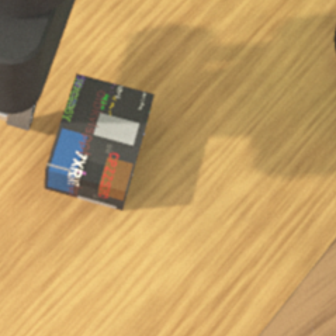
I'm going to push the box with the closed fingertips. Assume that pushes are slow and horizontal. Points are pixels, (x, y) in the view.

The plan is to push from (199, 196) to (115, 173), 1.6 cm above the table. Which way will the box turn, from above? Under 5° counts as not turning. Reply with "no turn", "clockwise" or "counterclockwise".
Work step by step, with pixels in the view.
In the view, it goes mostly left.
The center of mass is at (99, 141).
The push's line passes below the center of mass.
Pushing left, below the center of mass, turns it clockwise.
Answer: clockwise
